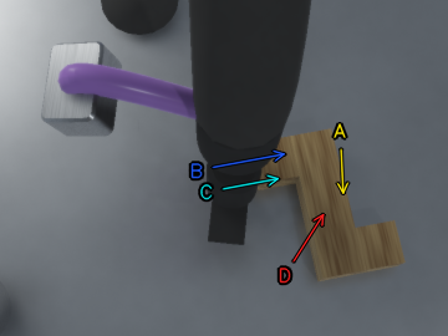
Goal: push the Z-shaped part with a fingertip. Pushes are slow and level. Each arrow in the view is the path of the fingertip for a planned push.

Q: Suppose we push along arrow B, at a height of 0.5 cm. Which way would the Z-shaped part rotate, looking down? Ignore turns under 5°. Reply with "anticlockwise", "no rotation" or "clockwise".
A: clockwise

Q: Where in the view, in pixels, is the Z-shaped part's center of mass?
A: [324, 204]

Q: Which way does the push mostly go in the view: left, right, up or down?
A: right

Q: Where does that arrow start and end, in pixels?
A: From [212, 167] to [284, 154]
